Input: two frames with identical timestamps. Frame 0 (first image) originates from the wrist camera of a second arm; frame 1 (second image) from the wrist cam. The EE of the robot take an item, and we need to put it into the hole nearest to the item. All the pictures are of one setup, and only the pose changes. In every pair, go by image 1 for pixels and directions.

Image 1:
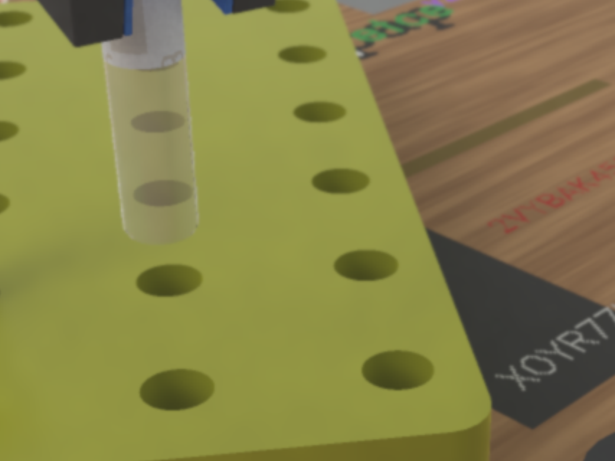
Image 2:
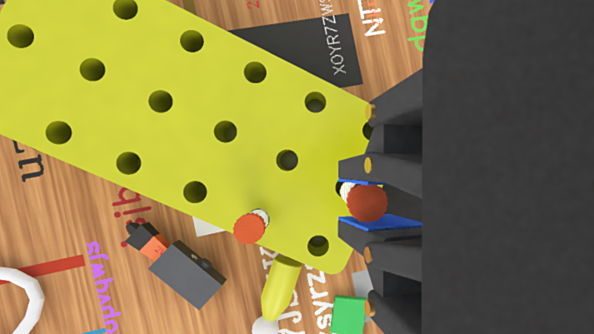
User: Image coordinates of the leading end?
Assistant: [161, 229]

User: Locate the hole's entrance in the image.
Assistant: [177, 389]

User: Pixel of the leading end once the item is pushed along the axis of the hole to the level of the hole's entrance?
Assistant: [177, 390]

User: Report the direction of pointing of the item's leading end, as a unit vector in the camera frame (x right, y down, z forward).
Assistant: [-0.01, 0.83, 0.56]

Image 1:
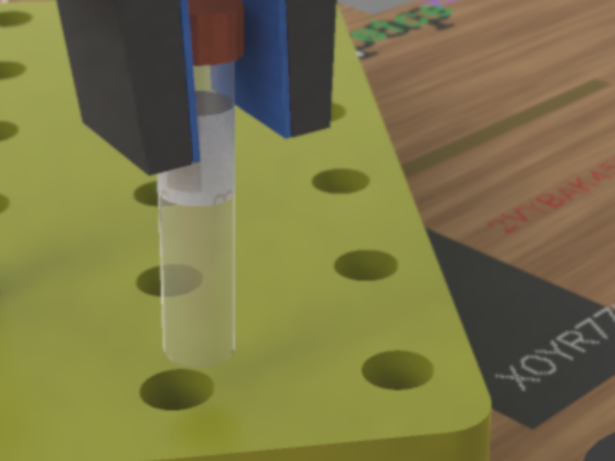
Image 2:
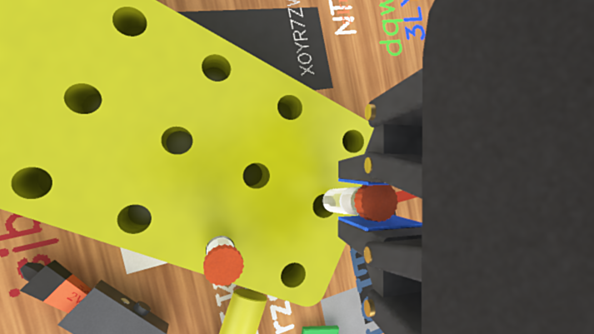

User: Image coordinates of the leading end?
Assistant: [199, 352]

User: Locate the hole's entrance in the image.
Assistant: [177, 389]

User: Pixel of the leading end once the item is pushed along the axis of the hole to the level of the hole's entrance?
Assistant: [202, 389]

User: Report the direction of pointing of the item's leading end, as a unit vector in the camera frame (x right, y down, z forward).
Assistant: [-0.06, 0.86, 0.50]

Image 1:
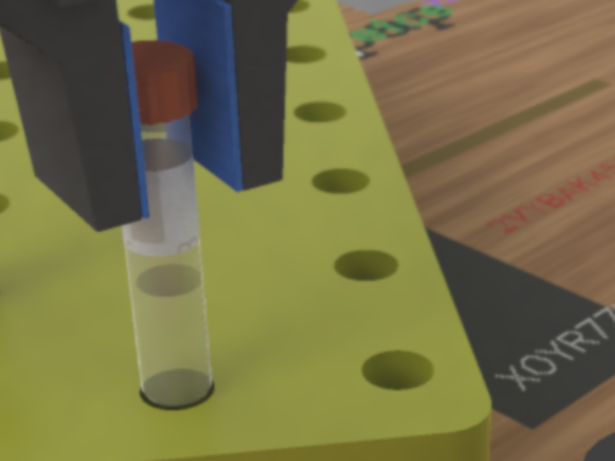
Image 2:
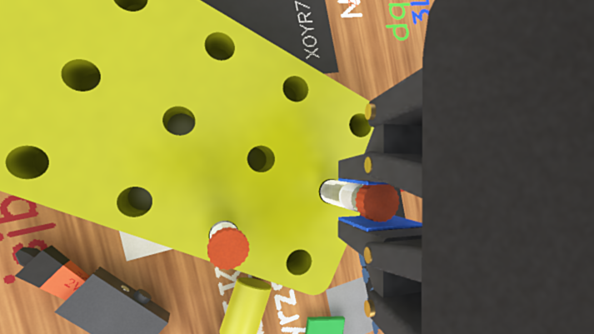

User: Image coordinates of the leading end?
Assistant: [177, 388]

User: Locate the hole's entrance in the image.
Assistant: [177, 389]

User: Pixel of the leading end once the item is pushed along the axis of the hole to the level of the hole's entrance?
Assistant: [177, 389]

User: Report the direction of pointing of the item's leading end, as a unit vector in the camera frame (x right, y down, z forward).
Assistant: [-0.01, 0.83, 0.56]

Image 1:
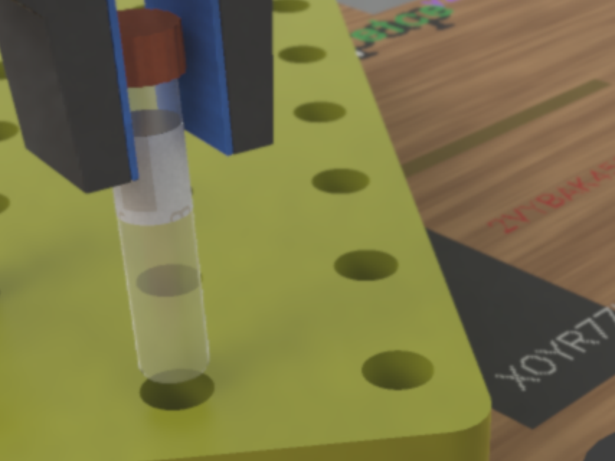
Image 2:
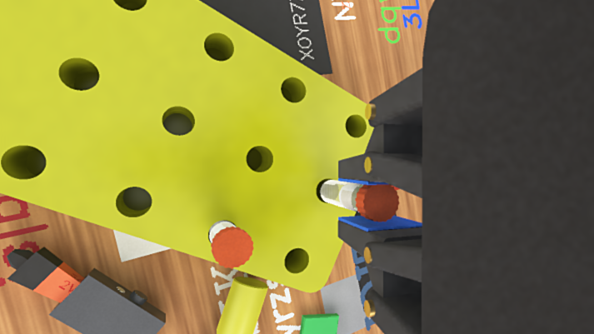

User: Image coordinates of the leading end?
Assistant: [175, 367]

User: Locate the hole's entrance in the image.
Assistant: [177, 389]

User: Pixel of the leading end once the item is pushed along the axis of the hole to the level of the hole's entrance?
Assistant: [177, 389]

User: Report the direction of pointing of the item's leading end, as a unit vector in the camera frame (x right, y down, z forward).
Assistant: [0.02, 0.85, 0.52]

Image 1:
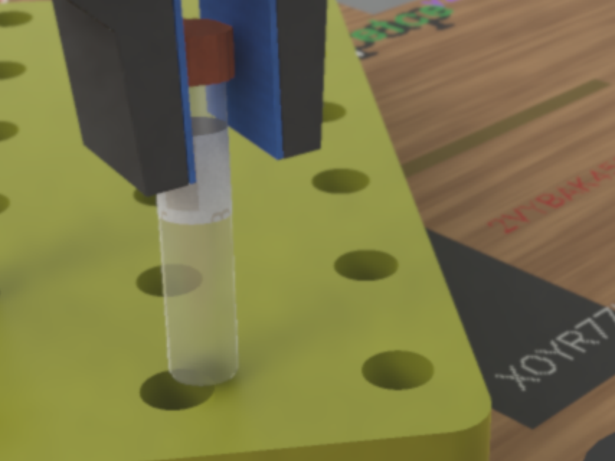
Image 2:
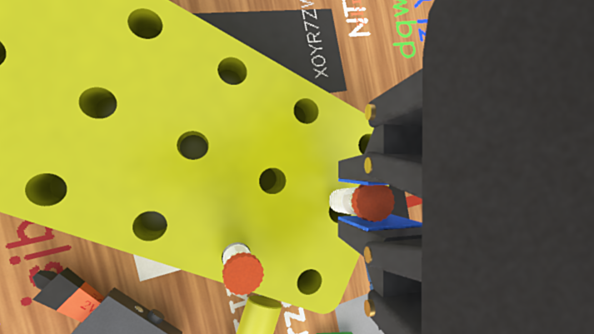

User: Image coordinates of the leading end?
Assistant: [204, 372]

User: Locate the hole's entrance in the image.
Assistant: [177, 389]

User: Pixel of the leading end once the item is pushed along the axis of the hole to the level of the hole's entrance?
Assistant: [204, 377]

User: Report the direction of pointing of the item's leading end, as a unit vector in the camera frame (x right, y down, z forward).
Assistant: [-0.01, 0.90, 0.43]
